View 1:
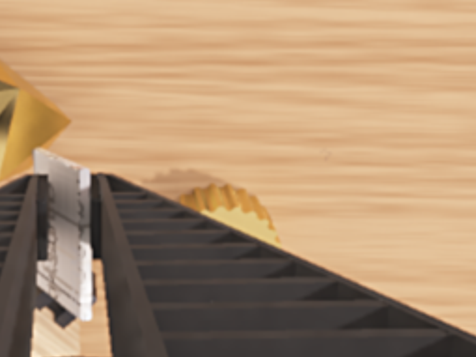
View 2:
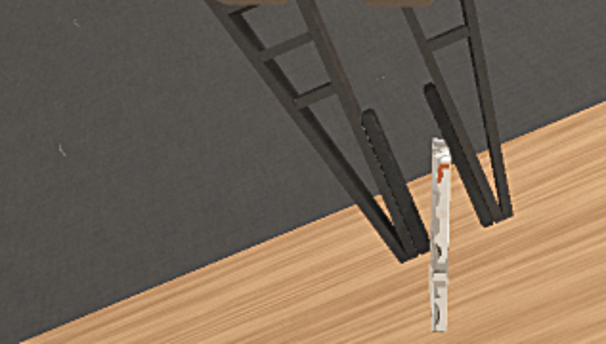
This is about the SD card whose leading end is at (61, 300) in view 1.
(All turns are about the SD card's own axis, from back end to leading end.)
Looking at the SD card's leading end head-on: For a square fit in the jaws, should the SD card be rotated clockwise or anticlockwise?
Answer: anticlockwise

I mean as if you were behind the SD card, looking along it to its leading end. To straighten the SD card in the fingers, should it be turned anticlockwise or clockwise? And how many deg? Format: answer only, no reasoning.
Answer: clockwise, 25°

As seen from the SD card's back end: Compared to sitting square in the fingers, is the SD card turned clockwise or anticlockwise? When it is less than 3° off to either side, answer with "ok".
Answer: anticlockwise

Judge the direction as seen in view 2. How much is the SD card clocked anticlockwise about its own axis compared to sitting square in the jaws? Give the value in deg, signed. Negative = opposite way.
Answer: -25
